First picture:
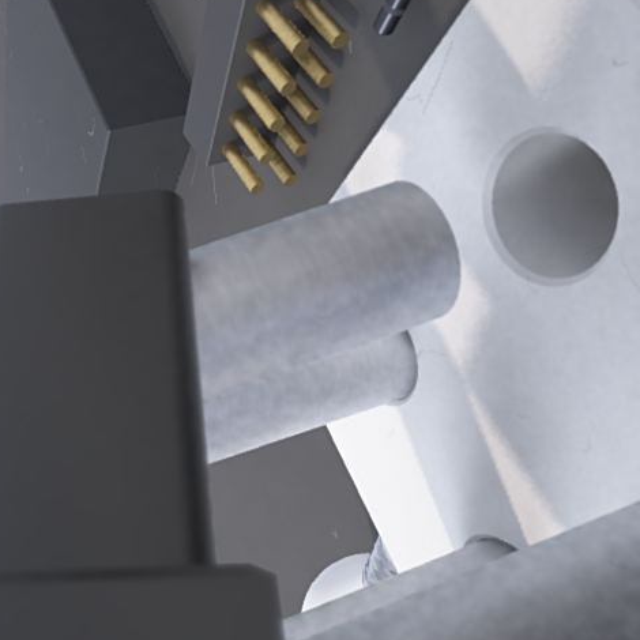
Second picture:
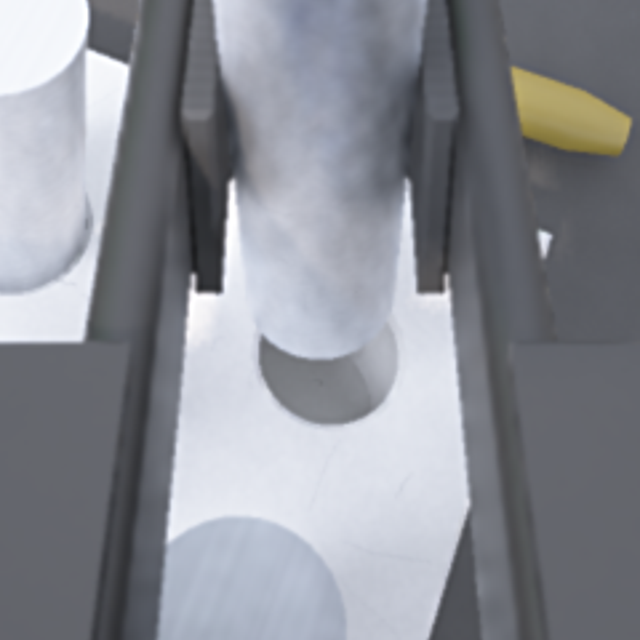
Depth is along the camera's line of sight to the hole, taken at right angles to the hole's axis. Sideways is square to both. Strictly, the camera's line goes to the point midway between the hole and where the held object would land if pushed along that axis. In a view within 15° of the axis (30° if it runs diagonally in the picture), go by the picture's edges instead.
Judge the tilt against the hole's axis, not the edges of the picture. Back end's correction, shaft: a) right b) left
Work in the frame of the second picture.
a
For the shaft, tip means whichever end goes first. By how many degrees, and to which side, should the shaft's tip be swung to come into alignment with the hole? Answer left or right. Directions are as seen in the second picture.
8 degrees, left
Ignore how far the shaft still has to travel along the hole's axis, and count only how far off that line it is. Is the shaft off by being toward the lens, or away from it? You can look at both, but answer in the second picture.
Away from the lens, 0.7 mm.
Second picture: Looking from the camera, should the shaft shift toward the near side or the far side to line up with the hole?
Near side
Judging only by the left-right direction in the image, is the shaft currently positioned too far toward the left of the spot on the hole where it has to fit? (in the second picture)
Yes
